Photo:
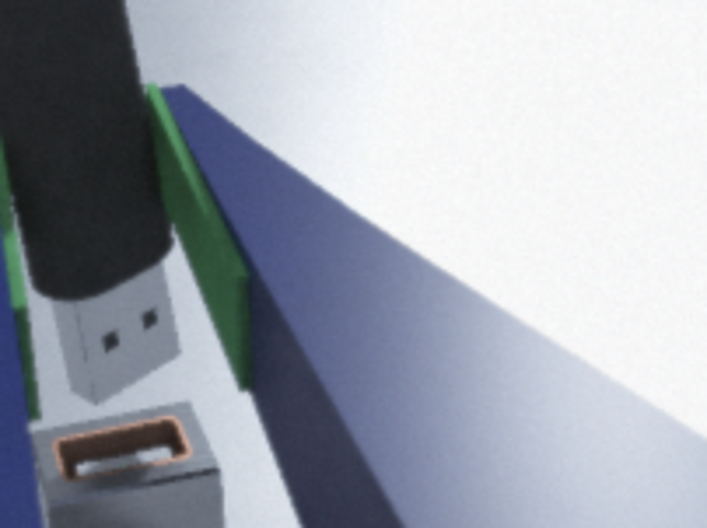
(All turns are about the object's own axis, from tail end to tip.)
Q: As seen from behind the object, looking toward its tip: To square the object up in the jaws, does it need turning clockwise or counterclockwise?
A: clockwise
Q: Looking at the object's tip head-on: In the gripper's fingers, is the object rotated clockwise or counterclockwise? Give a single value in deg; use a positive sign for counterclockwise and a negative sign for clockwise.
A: -30
